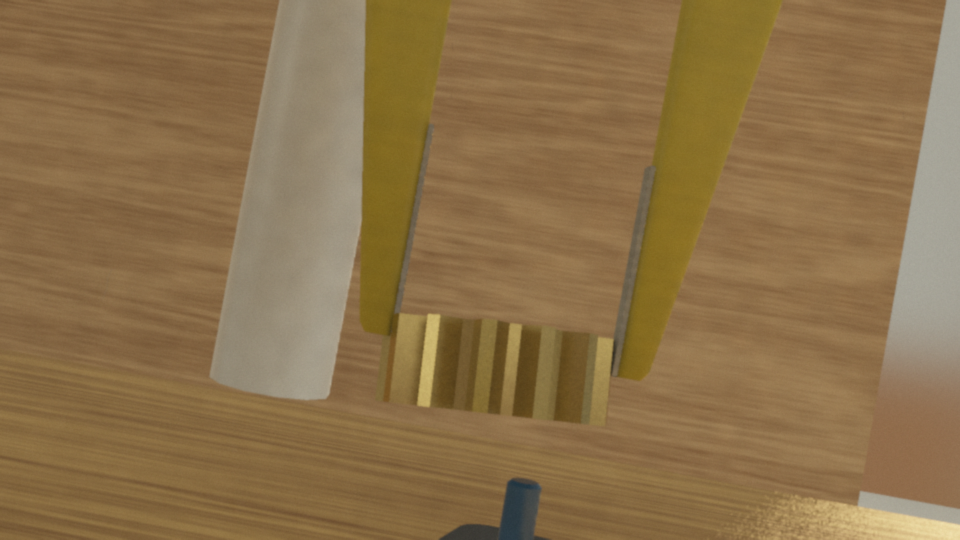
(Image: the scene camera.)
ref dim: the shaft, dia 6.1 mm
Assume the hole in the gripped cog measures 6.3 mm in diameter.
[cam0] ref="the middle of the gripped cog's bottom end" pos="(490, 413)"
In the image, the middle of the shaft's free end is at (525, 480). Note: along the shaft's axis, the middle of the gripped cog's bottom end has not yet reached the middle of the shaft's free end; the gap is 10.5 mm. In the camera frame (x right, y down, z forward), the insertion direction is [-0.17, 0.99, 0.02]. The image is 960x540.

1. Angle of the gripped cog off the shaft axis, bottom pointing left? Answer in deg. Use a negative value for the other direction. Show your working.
Bottom at (490, 413)
10 mm back along its center line: (496, 354)
If it were straight, that would be at (500, 355)
The difference has a component of 3.5 px left
At about 5.87 px/mm, that's 3.5 / 5.87 = 0.6 mm
Its top leans asin(0.6 / 10) = 3° that way, so its bottom points right
Answer: -3
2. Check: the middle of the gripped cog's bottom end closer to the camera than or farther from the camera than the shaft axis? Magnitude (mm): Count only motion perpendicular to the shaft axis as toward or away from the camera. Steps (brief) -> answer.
Bottom at (490, 413), shaft at (525, 480)
Gap along the axis ≈ 10.5 mm
Pushed straight on, it lands at (480, 474)
Its miss has a component of 1.1 px closer to the camera
Scale that way ≈ 1.09 px/mm
Offset = 1.1 / 1.09 = 1.0 mm
Answer: Closer, 1.0 mm
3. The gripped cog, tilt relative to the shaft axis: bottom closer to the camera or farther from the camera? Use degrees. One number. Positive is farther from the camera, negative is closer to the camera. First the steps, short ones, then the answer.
If it were straight, the gripped cog would be seen about 82° from end-on
It's seen about 90° from end-on
Its top leans 90 - 82 = 8° farther from the camera, so its bottom points closer to the camera
Answer: -8
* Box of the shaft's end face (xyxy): [511, 477, 538, 484]
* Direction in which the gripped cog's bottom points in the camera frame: [-0.11, 0.99, -0.11]
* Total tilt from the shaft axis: 8°
